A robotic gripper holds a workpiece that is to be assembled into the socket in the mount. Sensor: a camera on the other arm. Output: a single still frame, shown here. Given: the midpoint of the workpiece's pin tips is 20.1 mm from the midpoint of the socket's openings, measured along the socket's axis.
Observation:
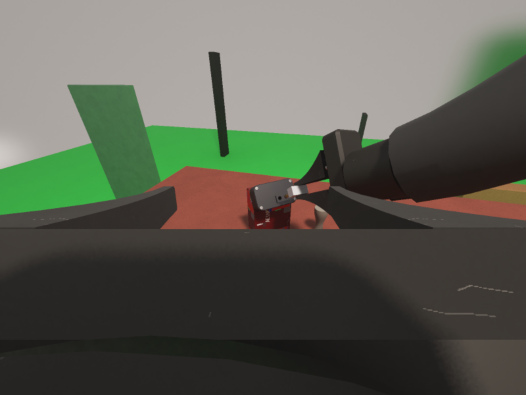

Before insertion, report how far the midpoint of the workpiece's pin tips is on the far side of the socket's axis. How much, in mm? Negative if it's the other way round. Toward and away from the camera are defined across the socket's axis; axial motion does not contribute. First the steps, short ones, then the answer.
Tip at (289, 195), socket at (283, 197)
Gap along the axis ≈ 20.1 mm
Pushed straight in, it lands at (284, 197)
Its miss has a component of 0.9 px away from the camera
Scale that way ≈ 0.54 px/mm
Offset = 0.9 / 0.54 = 1.7 mm
So: 1.7

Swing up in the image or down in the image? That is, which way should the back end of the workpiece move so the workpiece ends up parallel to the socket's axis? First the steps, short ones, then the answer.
Tip at (289, 195)
30 mm back along its center line: (298, 190)
If it were straight, that would be at (299, 193)
The difference has a component of 2.9 px up in the image
At about 0.69 px/mm, that's 2.9 / 0.69 = 4.2 mm
Its back end leans asin(4.2 / 30) = 8° that way, so its tip points down in the image
So: Down

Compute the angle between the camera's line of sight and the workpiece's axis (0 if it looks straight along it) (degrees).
30°

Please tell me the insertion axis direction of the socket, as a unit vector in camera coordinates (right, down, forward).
[-0.34, 0.10, 0.93]

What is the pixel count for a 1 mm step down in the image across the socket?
0.6

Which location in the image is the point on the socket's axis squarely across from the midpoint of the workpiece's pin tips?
(288, 196)
